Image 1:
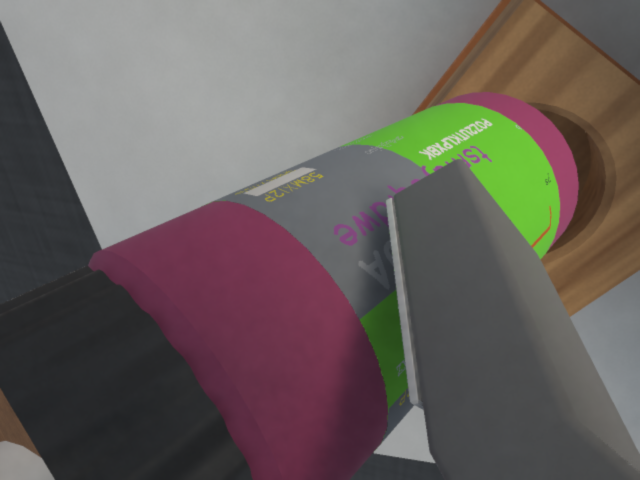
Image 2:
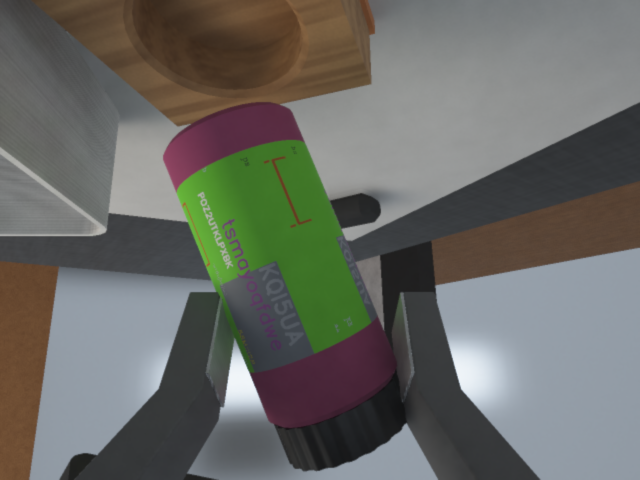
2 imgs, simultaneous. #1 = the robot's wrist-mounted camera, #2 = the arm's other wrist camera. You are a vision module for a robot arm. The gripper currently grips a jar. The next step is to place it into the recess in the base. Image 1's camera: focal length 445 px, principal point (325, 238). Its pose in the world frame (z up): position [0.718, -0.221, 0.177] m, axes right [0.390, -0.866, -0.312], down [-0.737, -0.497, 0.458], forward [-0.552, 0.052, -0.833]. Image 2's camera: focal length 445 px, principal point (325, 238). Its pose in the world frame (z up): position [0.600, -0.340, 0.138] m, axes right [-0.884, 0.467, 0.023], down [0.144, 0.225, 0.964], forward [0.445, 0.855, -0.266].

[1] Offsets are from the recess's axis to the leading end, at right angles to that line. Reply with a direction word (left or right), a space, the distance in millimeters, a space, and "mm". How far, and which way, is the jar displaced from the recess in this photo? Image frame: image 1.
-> left 6 mm
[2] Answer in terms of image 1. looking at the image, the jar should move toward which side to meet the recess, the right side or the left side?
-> the right side
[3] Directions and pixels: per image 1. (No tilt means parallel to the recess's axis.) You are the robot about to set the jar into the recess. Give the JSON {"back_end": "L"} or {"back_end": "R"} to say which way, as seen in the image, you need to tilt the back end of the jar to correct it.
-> {"back_end": "R"}
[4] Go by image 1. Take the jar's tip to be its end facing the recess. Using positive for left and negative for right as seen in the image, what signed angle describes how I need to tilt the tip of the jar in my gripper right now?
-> 26.7°
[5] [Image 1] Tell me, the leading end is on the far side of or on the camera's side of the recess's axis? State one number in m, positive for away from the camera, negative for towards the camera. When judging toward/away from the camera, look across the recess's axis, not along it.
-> -0.015
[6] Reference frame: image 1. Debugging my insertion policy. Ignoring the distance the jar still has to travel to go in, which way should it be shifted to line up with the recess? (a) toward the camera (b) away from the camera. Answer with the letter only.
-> b
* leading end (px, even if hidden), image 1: (485, 180)
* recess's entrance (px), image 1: (511, 194)
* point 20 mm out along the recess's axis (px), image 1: (518, 226)
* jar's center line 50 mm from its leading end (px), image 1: (354, 274)
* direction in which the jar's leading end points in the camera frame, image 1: [0.68, -0.41, 0.61]
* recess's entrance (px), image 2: (219, 42)
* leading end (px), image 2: (227, 133)
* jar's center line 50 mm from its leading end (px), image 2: (288, 281)
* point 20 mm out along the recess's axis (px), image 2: (214, 99)
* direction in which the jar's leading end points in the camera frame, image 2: [-0.39, -0.92, 0.04]
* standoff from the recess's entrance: 0.021 m
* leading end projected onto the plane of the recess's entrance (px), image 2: (232, 78)
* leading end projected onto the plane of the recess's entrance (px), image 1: (481, 151)
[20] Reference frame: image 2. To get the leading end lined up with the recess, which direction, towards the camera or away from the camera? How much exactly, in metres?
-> towards, 0.015 m
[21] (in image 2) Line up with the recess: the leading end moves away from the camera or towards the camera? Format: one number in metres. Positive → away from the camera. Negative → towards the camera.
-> -0.015
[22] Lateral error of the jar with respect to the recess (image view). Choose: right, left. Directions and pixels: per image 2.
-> Right
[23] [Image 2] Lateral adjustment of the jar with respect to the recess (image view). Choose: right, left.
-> Left
